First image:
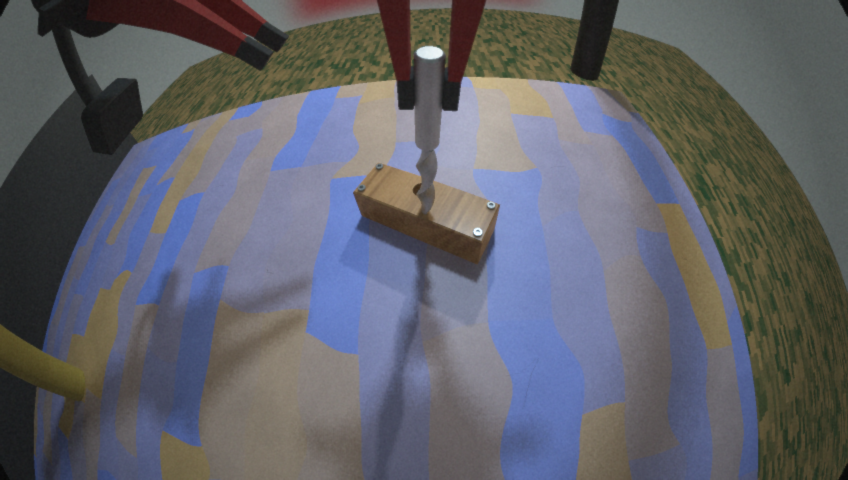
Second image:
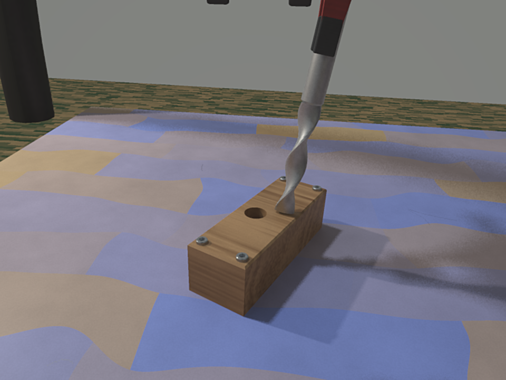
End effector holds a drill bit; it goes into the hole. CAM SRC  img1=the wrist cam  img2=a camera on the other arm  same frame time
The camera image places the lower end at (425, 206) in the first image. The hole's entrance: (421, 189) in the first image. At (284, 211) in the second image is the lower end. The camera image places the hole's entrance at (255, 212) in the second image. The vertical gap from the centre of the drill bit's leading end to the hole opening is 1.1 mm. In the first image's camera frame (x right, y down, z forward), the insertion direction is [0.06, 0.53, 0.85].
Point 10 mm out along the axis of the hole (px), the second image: (256, 198)
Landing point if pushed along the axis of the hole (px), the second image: (284, 212)
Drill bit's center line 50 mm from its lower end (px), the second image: (304, 132)

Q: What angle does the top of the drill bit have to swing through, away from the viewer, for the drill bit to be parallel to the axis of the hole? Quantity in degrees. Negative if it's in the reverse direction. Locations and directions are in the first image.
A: 9
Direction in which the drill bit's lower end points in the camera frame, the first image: [-0.01, 0.40, 0.92]
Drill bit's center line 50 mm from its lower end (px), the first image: (426, 163)

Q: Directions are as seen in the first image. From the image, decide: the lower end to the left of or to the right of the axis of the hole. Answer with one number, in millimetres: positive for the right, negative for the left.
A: 1

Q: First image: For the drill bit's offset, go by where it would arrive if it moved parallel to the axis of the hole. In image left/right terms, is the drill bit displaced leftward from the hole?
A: No

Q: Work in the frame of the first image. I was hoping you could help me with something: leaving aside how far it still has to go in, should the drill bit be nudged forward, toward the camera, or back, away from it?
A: back

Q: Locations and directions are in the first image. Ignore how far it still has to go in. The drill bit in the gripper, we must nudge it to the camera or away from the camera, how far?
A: Away from the camera, 18 mm.
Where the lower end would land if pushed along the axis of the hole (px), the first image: (425, 207)
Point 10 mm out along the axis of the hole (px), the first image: (420, 180)
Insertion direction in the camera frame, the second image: [-0.04, 0.89, 0.45]

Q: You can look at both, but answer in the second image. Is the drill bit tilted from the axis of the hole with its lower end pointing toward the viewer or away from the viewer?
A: Toward

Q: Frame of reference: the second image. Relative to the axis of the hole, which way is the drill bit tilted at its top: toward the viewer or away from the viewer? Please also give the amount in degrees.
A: Away, 4°

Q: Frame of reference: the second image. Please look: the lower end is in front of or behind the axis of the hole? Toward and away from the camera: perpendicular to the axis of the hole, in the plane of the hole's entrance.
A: Behind
